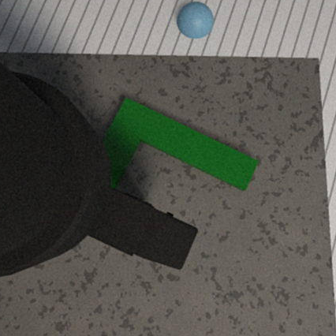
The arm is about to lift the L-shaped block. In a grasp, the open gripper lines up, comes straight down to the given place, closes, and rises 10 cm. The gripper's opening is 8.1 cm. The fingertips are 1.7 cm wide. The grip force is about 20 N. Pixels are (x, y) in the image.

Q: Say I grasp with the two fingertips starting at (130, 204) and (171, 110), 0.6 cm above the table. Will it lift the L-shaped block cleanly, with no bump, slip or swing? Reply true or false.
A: true
